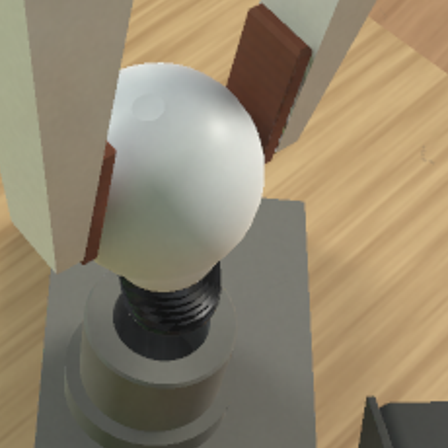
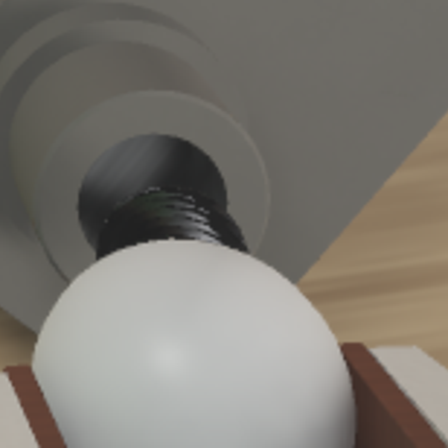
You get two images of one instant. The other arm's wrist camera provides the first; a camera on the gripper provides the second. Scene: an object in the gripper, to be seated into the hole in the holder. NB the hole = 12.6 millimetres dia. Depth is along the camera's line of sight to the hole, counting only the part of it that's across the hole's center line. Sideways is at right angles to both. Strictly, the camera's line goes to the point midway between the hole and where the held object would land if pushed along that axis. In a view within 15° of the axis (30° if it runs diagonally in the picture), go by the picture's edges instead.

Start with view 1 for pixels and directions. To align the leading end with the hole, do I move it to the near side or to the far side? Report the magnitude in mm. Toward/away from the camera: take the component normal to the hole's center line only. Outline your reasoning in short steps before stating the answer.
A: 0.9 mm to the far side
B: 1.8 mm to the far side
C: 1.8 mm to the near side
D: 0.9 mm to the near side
View 1: leading end at (172, 294), hole at (161, 318)
View 2: leading end at (171, 253), hole at (152, 205)
Let g be the gap along the axis, d the offset away from view 1's camera, and s the offset to the right in view 1
s ≈ 0.7 mm
In view 1 it looks 3.0 mm out along the axis: 0.53 g + 0.85 d = 3.0
In view 2 it looks -0.7 mm across the axis (right is positive): 0.98 d + 0.22 s = -0.7
Solving: g = 7.1 mm, d = -0.9 mm
=> A
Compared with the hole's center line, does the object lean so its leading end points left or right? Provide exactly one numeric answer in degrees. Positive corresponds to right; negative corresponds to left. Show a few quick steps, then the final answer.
Leading end at (172, 294)
30 mm back along its center line: (153, 145)
If it were straight, that would be at (211, 123)
The difference has a component of 51.6 px left
At about 10.59 px/mm, that's 51.6 / 10.59 = 4.9 mm
Its tail end leans asin(4.9 / 30) = 9° that way, so its leading end points right
=> +9
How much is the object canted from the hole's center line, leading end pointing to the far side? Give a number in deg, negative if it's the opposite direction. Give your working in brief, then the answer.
Leading end at (172, 294)
30 mm back along its center line: (153, 145)
If it were straight, that would be at (211, 123)
The difference has a component of 29.3 px to the near side
At about 8.1 px/mm, that's 29.3 / 8.1 = 3.6 mm
Its tail end leans asin(3.6 / 30) = 7° that way, so its leading end points to the far side
=> +7
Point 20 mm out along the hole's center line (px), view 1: (182, 223)
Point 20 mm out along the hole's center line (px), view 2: (218, 317)
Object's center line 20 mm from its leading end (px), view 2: (184, 366)
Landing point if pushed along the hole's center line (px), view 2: (150, 216)
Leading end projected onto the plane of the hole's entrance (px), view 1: (165, 324)
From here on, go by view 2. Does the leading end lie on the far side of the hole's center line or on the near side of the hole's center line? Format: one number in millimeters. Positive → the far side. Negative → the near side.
+0.8
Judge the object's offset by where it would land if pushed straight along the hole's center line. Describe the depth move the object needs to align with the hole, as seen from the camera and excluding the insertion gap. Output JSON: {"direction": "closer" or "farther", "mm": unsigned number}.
{"direction": "closer", "mm": 0.8}
